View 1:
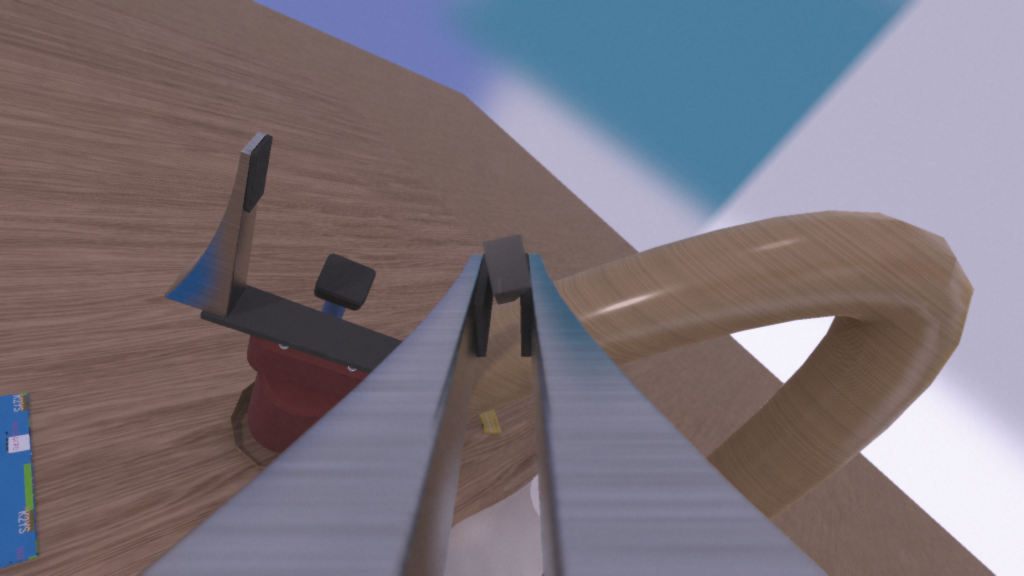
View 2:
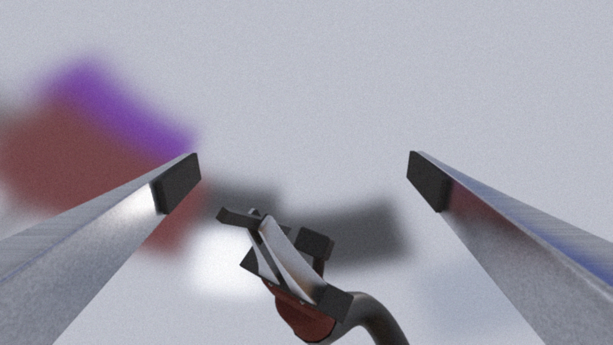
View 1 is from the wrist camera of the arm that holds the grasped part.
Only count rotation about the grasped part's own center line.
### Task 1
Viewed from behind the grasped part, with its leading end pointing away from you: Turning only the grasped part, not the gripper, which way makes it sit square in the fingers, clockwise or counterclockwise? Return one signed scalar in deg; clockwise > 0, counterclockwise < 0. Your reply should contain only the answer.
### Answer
12
